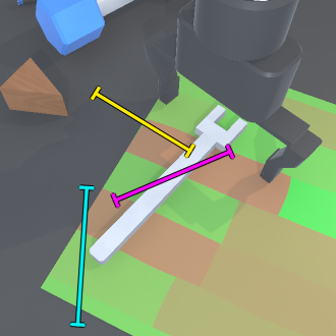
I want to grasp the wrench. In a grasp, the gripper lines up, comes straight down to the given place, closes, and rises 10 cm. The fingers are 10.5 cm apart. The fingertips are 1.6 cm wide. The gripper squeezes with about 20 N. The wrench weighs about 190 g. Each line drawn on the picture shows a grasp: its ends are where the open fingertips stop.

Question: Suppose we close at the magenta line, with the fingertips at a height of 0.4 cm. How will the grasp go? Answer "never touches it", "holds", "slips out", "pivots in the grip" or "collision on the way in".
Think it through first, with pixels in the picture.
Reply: Open fingertips: (115, 200) and (230, 151)
Way in: a finger hits the wrench at (227, 141).
Answer: collision on the way in
